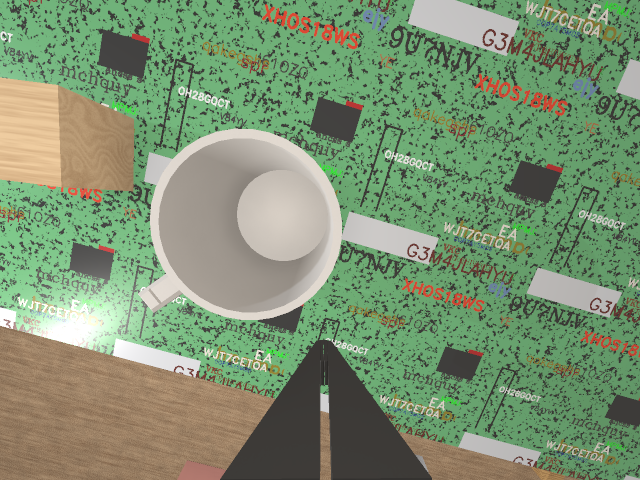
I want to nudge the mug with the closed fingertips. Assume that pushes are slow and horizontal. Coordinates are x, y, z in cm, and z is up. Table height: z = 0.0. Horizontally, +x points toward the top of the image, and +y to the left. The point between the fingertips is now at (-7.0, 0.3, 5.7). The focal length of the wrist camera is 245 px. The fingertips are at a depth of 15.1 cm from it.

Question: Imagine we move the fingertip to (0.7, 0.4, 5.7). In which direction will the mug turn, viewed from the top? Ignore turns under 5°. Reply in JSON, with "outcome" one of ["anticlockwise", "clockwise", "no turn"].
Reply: {"outcome": "anticlockwise"}

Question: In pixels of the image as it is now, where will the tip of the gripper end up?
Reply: (322, 226)

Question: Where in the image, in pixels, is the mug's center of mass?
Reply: (264, 225)

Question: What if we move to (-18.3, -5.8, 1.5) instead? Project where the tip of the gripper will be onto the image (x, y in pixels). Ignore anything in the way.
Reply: (394, 443)
